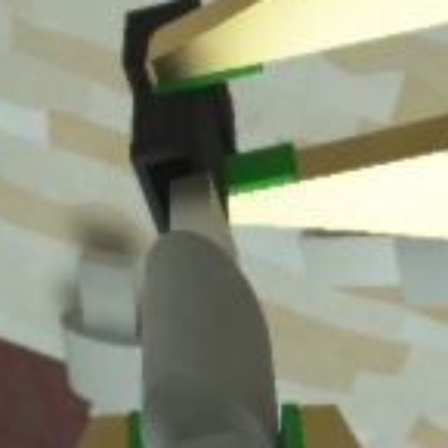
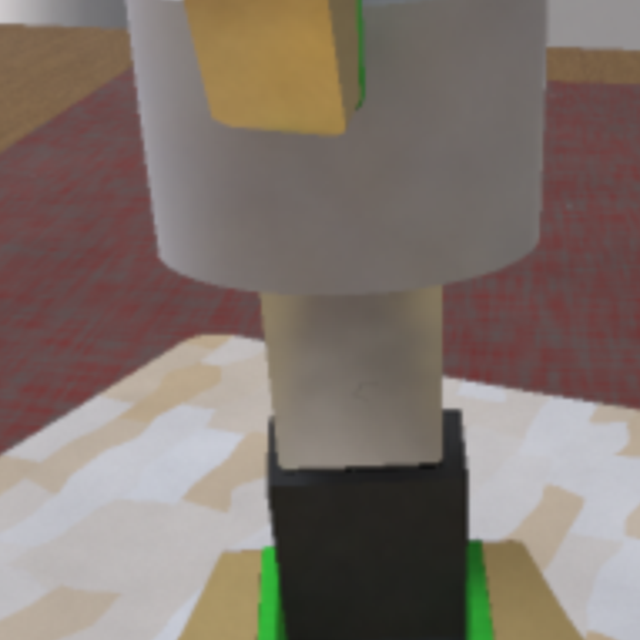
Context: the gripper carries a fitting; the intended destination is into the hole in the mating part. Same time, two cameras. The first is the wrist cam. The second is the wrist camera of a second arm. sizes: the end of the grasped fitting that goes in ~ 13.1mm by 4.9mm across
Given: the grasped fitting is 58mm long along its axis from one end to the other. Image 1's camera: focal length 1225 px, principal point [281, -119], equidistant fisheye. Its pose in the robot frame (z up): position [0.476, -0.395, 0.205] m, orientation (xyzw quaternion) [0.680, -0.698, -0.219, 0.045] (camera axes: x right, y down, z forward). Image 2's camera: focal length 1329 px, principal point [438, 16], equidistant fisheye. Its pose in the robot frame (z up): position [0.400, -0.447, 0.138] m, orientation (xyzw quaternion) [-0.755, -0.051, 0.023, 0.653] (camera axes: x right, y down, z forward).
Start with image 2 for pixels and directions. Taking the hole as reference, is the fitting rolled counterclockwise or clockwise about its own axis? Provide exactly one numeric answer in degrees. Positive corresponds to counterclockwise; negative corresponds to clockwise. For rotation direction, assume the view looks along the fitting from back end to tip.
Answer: 1

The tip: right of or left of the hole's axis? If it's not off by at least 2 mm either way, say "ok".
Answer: ok

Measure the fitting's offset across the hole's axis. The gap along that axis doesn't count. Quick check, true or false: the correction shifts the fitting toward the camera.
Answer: False

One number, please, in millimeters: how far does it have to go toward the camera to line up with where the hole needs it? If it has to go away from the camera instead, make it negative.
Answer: -2.8 mm
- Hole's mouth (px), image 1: [181, 203]
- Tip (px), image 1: [204, 215]
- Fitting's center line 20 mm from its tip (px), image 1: [209, 319]
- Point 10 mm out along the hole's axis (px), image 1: [182, 251]
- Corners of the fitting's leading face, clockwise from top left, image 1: [172, 180], [208, 171], [236, 247], [201, 256]
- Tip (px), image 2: [359, 445]
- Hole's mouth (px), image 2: [366, 446]
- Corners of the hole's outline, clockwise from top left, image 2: [287, 427], [443, 422], [448, 465], [285, 471]
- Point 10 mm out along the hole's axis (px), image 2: [361, 359]
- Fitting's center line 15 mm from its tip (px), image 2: [351, 304]
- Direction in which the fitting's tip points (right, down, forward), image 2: [0.00, 0.90, 0.44]
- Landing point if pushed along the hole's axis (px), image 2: [361, 470]
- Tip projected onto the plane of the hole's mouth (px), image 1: [204, 201]

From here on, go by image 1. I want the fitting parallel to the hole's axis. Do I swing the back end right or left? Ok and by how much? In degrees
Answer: 0°
